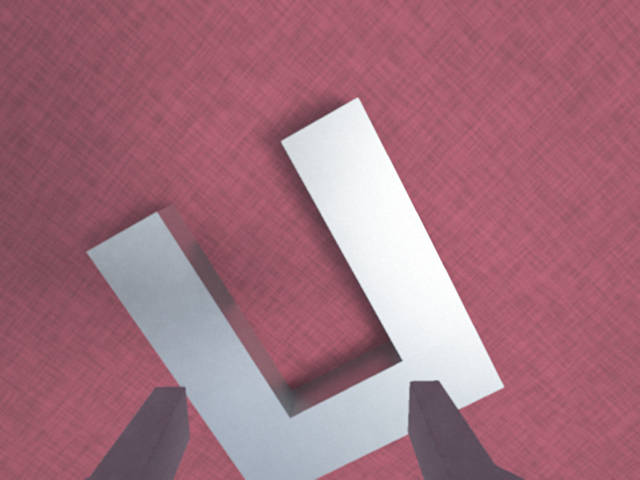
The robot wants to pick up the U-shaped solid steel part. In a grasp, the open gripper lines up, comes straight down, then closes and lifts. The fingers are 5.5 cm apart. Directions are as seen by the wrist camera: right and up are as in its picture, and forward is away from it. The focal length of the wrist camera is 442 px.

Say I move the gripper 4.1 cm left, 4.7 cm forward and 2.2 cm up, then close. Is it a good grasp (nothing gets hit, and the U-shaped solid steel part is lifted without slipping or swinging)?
No

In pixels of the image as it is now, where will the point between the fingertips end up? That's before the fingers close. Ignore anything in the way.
(190, 297)
